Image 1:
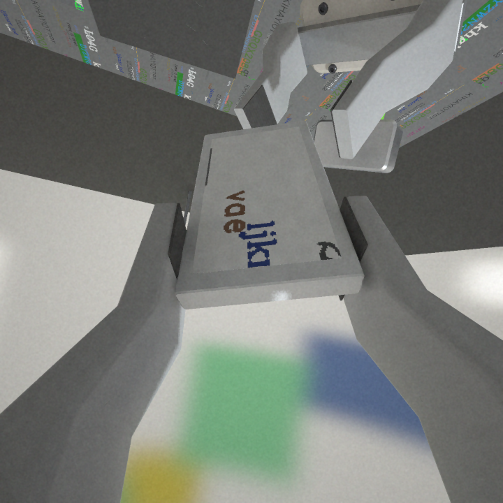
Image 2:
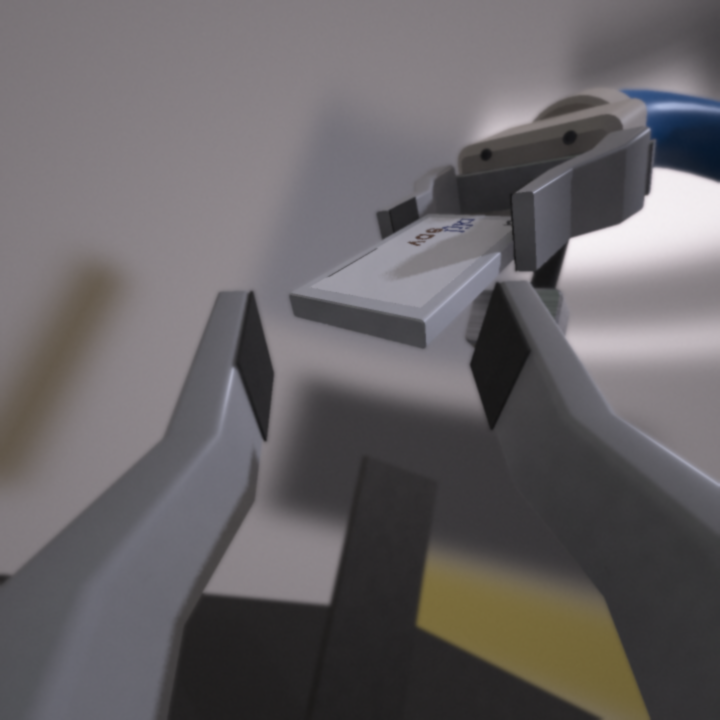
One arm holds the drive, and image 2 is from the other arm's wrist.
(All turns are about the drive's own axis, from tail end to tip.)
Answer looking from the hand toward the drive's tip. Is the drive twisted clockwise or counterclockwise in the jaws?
counterclockwise

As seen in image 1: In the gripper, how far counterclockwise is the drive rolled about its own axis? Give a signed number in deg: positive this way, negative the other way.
+8
